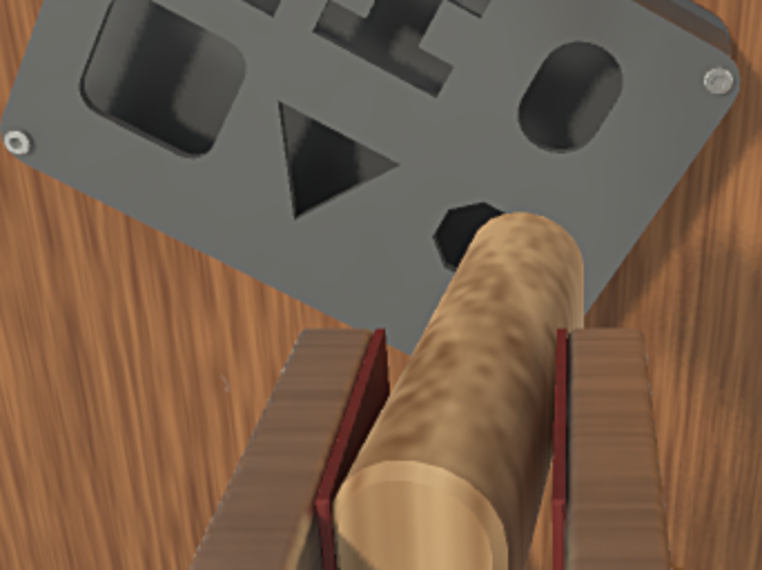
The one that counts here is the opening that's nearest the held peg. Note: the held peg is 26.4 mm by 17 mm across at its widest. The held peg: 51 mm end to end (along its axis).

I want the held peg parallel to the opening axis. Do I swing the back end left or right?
right

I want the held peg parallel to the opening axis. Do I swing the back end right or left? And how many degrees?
5° right

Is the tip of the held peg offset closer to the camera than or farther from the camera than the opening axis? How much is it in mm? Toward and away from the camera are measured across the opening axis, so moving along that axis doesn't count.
4.0 mm farther

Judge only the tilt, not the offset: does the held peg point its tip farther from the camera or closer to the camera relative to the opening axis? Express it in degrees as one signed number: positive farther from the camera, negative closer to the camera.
3

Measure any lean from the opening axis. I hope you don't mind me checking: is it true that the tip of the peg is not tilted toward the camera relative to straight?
Yes

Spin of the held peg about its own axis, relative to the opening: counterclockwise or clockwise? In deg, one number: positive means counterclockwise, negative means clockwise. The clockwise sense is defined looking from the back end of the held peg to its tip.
29

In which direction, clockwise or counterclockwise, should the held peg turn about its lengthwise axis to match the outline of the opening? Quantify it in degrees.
29° clockwise
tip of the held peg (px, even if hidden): [527, 290]
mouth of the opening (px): [569, 98]
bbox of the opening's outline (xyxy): [517, 41, 622, 153]
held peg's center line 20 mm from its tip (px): [495, 376]
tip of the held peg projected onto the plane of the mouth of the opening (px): [562, 115]
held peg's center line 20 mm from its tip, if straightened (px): [508, 386]
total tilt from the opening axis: 6°
